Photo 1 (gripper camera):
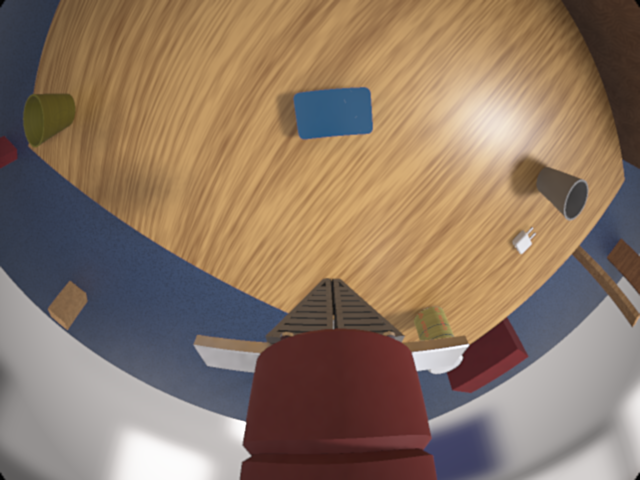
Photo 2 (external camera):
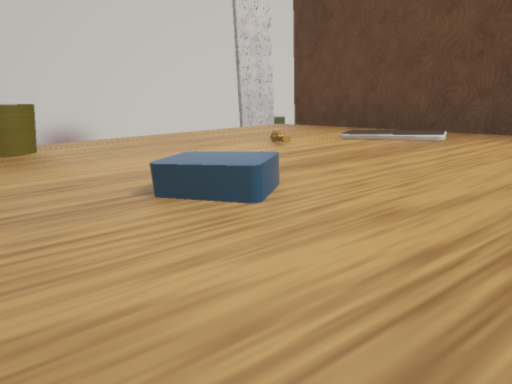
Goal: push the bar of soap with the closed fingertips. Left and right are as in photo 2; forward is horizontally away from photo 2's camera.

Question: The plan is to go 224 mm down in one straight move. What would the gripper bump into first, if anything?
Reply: The table
